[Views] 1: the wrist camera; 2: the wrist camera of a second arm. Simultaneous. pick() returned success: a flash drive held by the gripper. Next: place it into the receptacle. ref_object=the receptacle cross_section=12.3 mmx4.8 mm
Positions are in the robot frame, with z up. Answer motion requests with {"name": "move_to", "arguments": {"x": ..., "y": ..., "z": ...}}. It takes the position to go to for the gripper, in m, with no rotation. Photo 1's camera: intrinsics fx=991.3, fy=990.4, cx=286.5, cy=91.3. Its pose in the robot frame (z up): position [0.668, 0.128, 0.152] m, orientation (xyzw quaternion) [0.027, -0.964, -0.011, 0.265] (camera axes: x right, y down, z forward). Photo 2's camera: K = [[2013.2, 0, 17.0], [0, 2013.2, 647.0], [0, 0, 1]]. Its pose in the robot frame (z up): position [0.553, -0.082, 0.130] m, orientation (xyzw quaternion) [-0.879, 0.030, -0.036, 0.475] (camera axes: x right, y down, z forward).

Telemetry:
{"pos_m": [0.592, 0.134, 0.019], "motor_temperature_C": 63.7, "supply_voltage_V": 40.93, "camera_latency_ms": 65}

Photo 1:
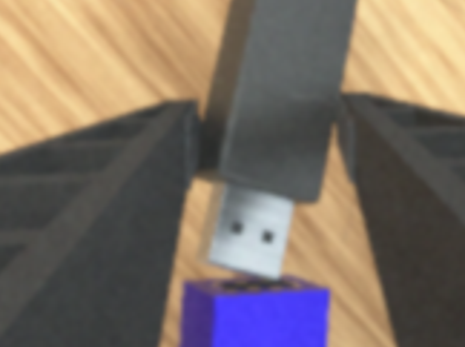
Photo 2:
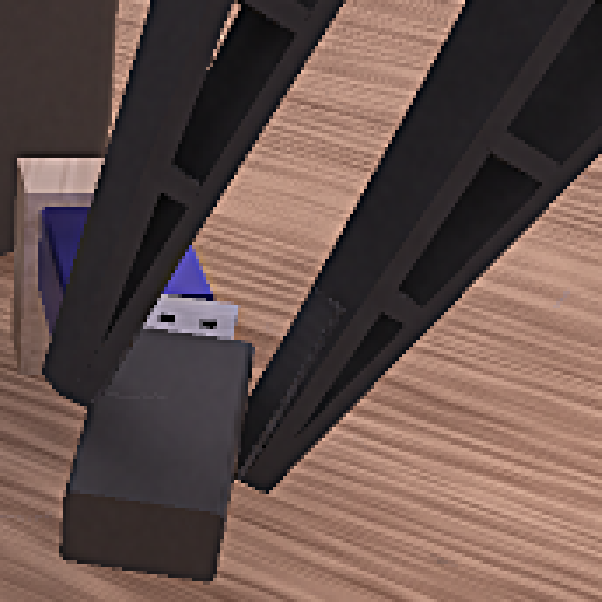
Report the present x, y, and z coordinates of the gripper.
[0.592, 0.134, 0.019]
